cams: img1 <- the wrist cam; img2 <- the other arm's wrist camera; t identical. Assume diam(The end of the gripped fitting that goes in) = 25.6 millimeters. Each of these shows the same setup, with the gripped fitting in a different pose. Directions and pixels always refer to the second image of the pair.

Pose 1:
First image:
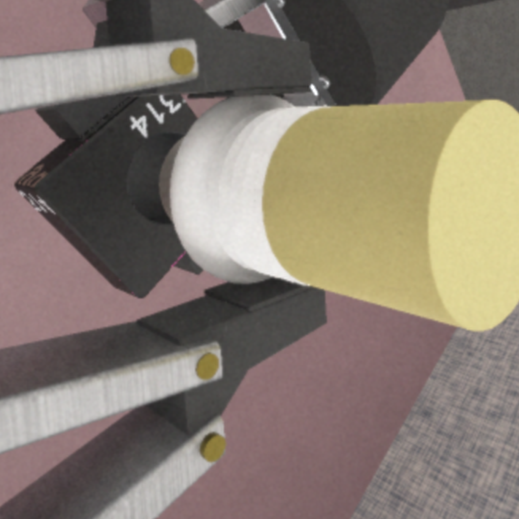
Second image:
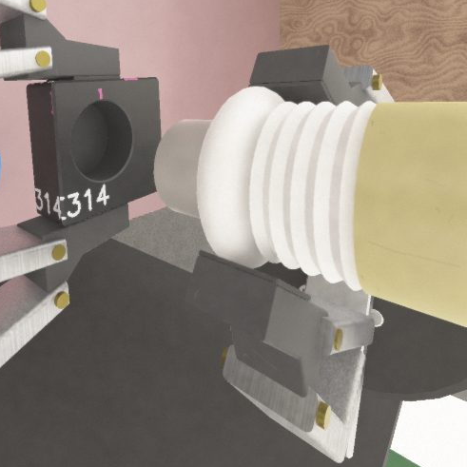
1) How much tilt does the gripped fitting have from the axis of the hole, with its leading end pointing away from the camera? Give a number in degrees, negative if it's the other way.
0.0

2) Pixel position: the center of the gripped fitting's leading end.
(182,164)

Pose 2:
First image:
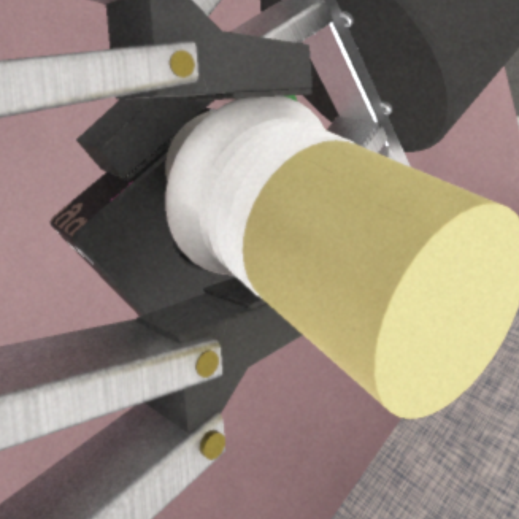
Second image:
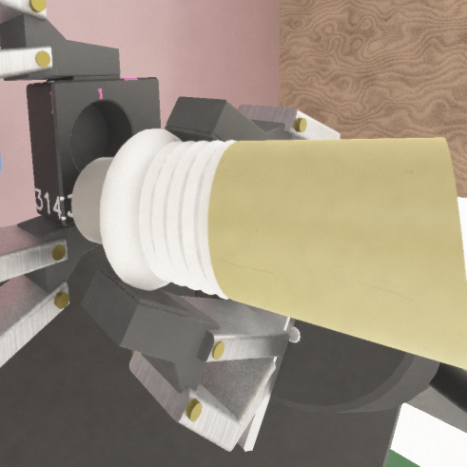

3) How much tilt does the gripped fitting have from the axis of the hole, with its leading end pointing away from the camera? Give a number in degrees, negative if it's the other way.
-5.3

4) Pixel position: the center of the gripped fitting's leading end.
(101,198)

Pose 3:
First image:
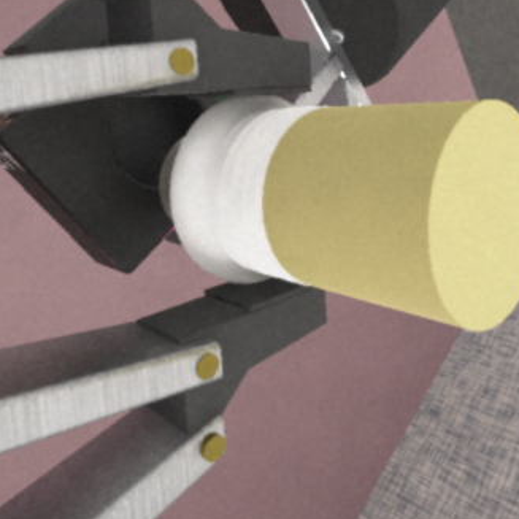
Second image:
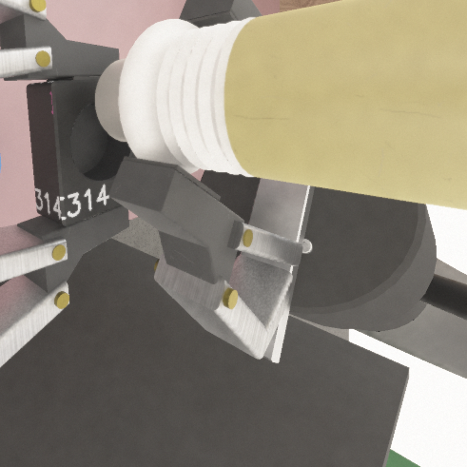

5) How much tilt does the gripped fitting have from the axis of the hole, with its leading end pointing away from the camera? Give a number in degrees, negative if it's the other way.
0.0

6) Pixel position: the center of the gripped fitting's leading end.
(125,100)

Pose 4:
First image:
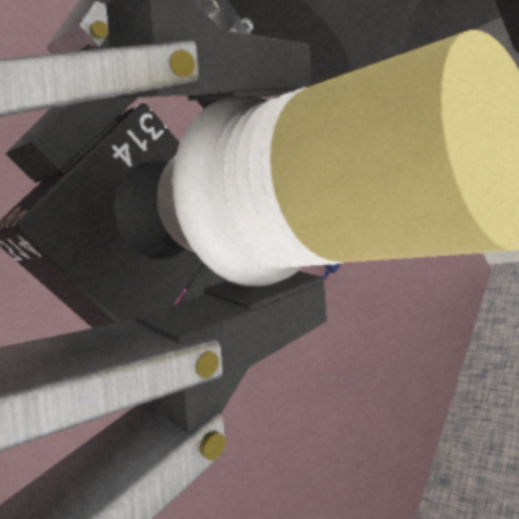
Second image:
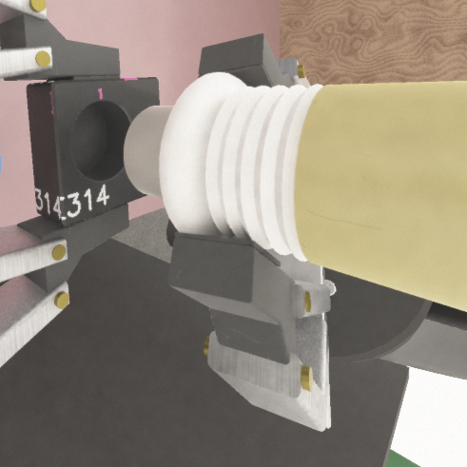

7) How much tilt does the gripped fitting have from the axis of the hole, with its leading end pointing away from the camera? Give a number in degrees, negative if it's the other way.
-1.4

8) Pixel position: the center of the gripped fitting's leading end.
(153,149)
